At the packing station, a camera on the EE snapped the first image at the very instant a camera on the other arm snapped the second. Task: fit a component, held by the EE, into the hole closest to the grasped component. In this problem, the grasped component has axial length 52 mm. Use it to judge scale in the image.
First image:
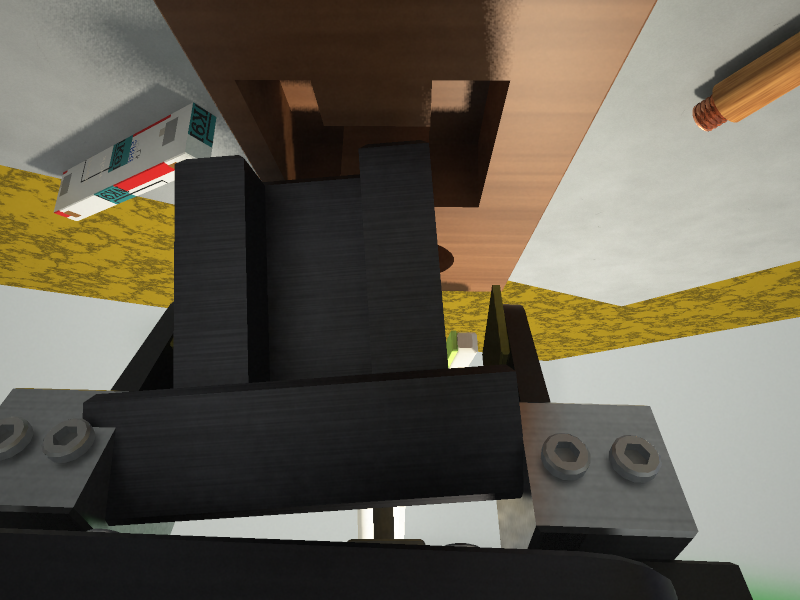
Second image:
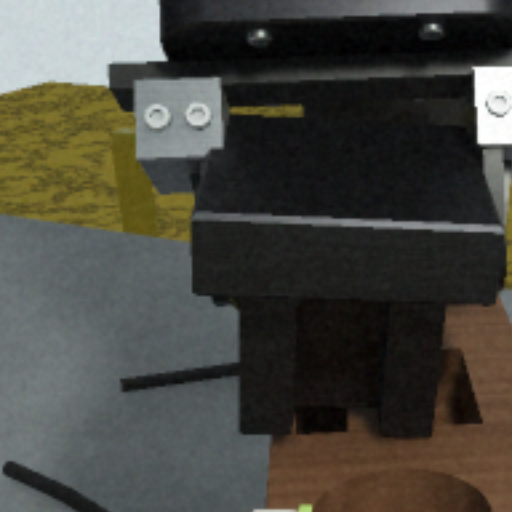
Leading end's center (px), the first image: x=323, y=194
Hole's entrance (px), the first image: x=380, y=156
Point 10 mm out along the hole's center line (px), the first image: x=378, y=206
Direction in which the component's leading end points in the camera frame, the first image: [-0.07, -0.98, 0.17]
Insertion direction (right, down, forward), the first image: [0.03, -0.96, 0.28]
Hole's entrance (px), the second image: x=384, y=388
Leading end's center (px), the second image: x=334, y=388
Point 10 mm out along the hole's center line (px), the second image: x=383, y=348
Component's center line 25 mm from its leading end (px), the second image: x=339, y=287
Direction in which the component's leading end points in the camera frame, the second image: [-0.08, 0.86, 0.50]
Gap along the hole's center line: 4 mm
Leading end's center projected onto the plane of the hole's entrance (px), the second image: x=335, y=404
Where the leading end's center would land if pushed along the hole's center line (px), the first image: x=325, y=175
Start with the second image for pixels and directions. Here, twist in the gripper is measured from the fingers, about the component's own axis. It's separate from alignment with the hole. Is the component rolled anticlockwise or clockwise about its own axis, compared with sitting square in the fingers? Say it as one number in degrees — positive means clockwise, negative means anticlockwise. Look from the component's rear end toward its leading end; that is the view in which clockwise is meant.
0.3
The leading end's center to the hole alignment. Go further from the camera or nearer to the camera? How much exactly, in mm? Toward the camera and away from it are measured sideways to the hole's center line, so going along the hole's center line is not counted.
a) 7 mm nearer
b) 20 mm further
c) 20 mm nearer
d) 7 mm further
d
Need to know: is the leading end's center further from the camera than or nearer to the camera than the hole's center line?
Nearer
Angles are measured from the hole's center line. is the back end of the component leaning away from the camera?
no
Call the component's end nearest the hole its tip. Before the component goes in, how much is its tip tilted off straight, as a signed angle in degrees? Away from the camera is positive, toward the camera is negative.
+6.3°
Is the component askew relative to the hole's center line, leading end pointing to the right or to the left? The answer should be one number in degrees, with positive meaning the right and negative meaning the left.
-5.7
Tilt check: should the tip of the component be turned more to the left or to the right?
right
